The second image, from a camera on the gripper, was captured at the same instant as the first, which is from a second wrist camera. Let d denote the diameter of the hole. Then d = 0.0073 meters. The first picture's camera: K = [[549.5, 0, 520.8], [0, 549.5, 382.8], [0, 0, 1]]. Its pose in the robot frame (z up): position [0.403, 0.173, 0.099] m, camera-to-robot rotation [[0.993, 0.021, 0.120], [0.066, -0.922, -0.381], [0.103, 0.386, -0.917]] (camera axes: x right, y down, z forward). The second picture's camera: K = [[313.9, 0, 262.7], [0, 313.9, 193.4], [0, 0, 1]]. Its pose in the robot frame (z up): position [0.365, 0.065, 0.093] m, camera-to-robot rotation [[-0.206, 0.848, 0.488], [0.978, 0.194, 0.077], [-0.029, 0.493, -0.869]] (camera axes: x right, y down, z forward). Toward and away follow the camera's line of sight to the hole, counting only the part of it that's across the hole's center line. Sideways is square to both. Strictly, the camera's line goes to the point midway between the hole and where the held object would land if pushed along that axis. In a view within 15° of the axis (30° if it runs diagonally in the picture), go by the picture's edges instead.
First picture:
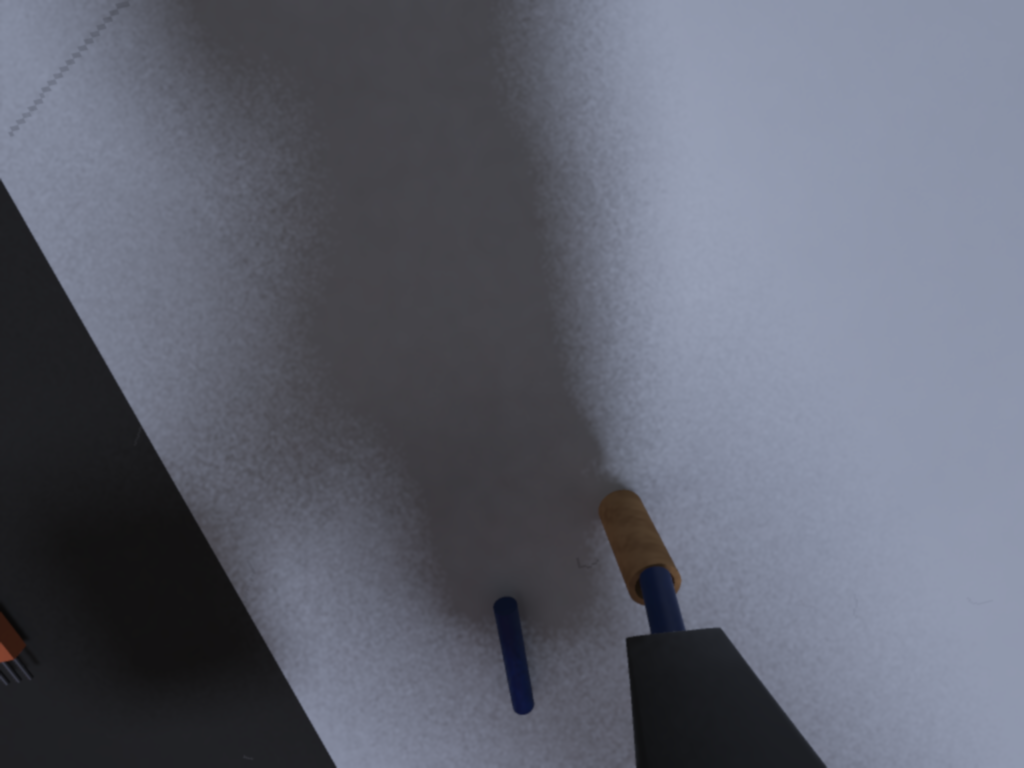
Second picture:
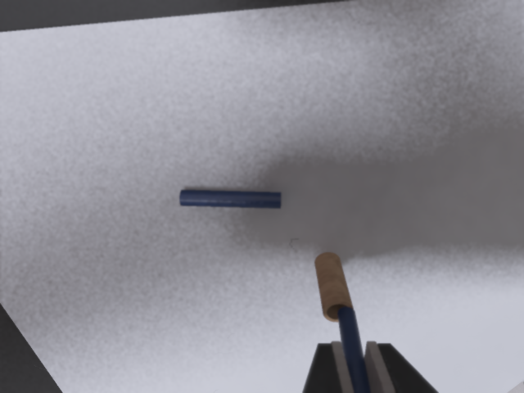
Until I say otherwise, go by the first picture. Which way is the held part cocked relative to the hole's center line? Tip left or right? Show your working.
Tip at (655, 577)
10 mm back along its center line: (667, 627)
If it were straight, that would be at (675, 621)
The difference has a component of 9.9 px left
At about 6.27 px/mm, that's 9.9 / 6.27 = 1.6 mm
Its rear end leans asin(1.6 / 10) = 9° that way, so its tip points right
So: right
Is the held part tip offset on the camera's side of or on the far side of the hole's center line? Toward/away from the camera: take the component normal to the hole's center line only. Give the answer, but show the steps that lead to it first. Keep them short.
The first picture: tip at (655, 577), hole at (654, 585)
The second picture: tip at (346, 313), hole at (338, 312)
Let g be the gap along the axis, d the offset away from the first picture's camera, and s the offset to the right in the first picture
s ≈ 0.6 mm
In the first picture it looks -1.2 mm out along the axis: 0.73 g + 0.69 d = -1.2
In the second picture it looks 2.3 mm across the axis (right is positive): -1.0 d + 0.02 s = 2.3
Solving: g = 0.5 mm, d = -2.3 mm
So: camera's side
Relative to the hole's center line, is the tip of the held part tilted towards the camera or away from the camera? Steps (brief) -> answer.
If it were straight, the held part would be seen about 46° from end-on
It's seen about 50° from end-on
Its rear end leans 50 - 46 = 4° away from the camera, so its tip points towards the camera
So: towards
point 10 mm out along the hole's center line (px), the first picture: (674, 629)
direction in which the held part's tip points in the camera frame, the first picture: [0.02, -0.49, 0.87]
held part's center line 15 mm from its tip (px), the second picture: (352, 353)
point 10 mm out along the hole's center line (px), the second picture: (344, 340)
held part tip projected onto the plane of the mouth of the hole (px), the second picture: (346, 312)
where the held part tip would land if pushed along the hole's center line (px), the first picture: (653, 575)
